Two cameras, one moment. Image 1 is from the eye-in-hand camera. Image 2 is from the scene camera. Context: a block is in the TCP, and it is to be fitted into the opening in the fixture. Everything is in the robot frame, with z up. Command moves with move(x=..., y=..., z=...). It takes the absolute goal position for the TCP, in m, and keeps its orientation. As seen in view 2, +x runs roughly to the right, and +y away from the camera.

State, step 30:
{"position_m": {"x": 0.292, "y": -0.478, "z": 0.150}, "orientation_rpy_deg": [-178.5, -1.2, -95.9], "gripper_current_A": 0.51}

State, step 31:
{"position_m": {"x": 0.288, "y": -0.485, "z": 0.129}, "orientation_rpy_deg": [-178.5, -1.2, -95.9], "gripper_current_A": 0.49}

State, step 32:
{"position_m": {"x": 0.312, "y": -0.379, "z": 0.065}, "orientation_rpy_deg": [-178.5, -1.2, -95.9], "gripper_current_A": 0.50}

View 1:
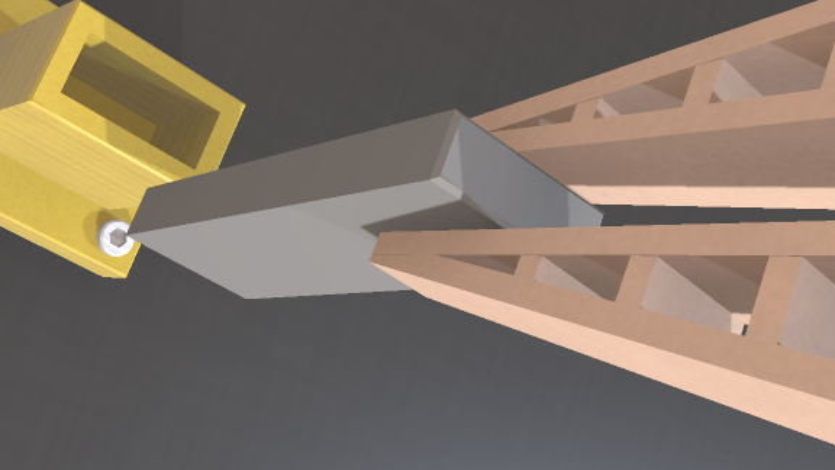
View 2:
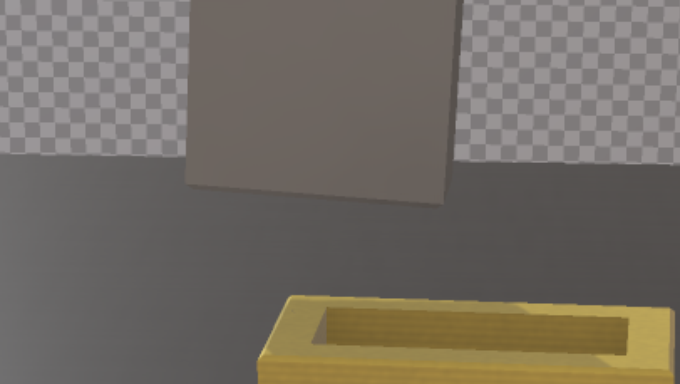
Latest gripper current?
0.50 A
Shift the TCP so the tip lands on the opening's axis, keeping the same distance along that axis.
move(x=0.325, y=-0.397, z=0.065)
